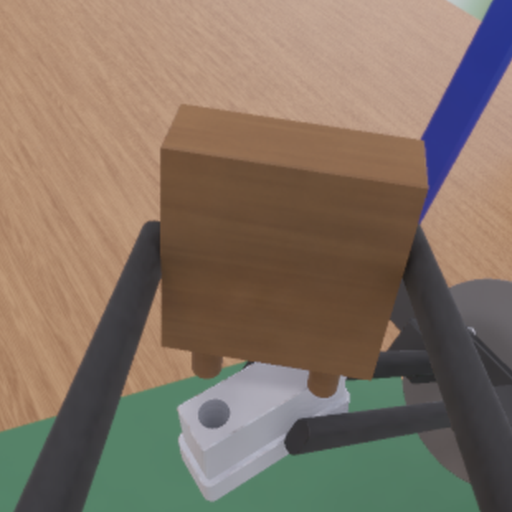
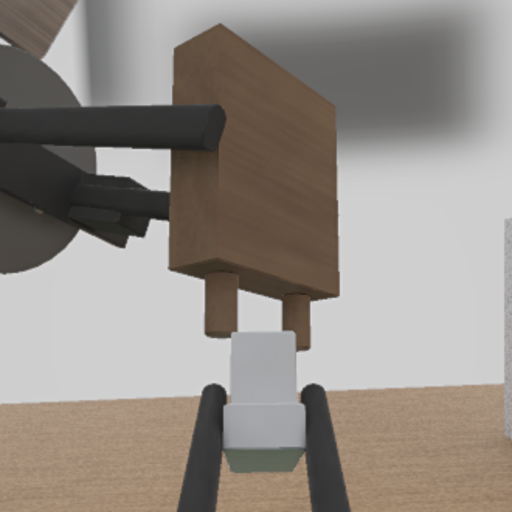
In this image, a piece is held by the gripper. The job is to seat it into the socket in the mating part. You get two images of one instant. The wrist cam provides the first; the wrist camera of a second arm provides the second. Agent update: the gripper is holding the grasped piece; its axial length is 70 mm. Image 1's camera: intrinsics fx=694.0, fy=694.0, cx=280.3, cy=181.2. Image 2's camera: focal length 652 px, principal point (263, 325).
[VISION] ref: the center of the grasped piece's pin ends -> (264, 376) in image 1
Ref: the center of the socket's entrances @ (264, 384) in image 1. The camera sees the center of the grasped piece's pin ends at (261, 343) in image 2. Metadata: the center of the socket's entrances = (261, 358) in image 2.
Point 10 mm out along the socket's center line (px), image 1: (263, 361)
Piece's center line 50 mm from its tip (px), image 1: (286, 224)
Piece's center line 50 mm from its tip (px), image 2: (261, 150)
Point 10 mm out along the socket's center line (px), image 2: (261, 318)
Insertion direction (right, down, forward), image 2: [0.01, 0.95, -0.31]
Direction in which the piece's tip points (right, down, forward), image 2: [0.00, 0.98, -0.18]
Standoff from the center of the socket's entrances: 0.0036 m
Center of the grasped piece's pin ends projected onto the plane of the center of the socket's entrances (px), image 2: (261, 358)
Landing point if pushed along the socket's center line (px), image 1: (264, 384)
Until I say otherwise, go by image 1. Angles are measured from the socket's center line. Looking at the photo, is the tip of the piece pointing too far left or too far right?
It's pointing too far left.
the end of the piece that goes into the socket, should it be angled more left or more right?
right
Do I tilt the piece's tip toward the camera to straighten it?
No.
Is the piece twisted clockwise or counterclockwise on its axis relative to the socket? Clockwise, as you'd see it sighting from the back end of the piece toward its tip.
Clockwise
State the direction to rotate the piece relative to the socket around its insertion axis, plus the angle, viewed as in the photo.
counterclockwise, 40°
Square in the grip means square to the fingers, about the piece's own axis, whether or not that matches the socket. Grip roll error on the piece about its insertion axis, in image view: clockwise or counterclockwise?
clockwise
